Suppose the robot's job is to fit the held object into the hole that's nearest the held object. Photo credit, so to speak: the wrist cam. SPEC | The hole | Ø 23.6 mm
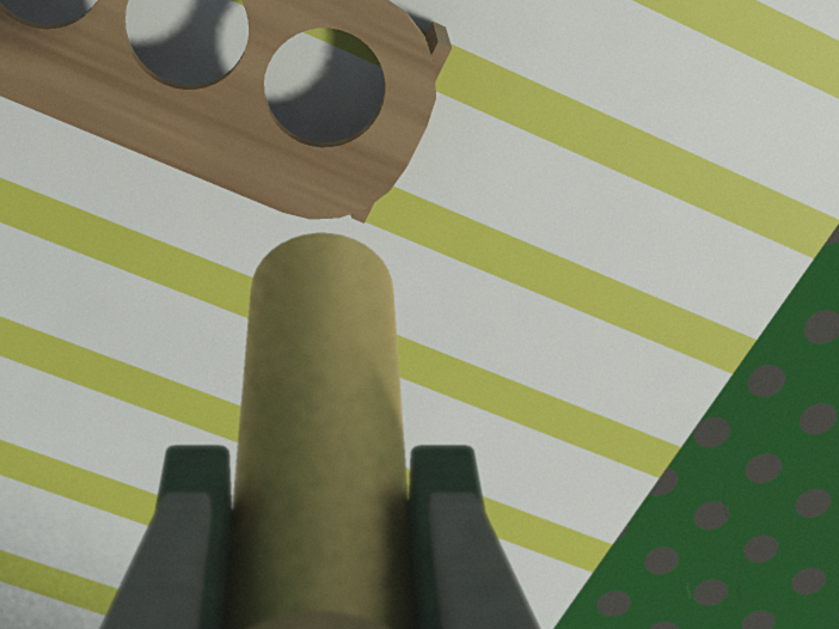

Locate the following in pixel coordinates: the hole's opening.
(324, 89)
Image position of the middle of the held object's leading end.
(322, 294)
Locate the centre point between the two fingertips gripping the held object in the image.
(320, 505)
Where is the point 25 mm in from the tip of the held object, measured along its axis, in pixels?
(321, 409)
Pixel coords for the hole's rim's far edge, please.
(324, 147)
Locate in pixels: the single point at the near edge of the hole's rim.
(324, 28)
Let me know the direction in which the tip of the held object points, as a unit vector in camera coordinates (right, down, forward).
[0.01, -0.63, 0.78]
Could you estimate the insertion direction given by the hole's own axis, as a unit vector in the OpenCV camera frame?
[0.00, -0.53, 0.85]
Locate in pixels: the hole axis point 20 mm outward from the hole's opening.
(324, 124)
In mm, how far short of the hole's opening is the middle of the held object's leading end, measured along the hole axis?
87 mm
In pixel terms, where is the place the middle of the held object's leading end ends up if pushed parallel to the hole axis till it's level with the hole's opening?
(321, 93)
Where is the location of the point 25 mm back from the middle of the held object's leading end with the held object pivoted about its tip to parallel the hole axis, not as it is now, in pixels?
(322, 387)
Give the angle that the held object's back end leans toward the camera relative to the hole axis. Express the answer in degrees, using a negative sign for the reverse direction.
-7
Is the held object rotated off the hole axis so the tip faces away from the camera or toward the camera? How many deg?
7 degrees toward
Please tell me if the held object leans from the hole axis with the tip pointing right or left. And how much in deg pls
0 degrees
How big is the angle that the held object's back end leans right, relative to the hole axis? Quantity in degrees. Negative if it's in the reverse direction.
0
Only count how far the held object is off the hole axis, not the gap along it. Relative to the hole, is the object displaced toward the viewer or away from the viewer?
Away from the viewer
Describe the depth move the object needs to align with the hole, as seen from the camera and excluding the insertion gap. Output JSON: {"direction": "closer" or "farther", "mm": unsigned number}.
{"direction": "closer", "mm": 1}
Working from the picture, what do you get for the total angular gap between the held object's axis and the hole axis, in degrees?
7
